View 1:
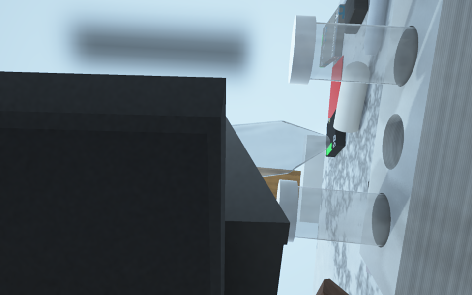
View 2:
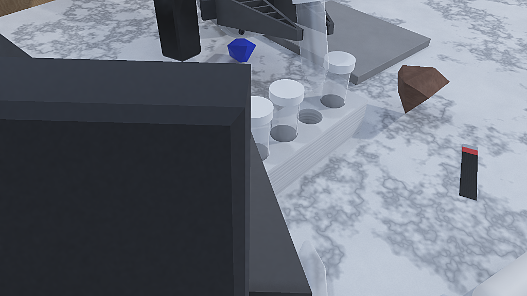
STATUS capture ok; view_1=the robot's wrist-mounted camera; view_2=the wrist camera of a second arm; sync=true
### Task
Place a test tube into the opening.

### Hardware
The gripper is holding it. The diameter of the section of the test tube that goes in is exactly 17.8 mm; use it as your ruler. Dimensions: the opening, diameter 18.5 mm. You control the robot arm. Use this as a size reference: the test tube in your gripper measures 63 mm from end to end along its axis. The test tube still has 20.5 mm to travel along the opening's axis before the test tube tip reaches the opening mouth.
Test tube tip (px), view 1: [327, 142]
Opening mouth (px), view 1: [392, 141]
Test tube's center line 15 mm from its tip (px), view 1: [286, 146]
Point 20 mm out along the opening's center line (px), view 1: [330, 136]
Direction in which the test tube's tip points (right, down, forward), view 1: [0.97, -0.11, 0.23]
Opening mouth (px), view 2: [309, 116]
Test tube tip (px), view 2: [317, 92]
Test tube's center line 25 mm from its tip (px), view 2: [314, 54]
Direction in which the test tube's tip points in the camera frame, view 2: [0.13, 0.92, 0.37]
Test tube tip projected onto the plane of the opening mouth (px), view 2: [314, 116]
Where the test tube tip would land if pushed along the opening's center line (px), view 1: [388, 146]
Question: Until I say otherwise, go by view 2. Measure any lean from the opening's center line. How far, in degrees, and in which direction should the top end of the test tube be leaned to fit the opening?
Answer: 12° to the right
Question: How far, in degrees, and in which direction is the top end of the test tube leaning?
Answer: 12° to the left
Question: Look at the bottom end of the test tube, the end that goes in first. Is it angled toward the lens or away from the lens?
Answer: toward
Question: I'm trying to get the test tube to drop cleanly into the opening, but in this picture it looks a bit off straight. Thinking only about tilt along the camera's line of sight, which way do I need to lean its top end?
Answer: Toward the camera
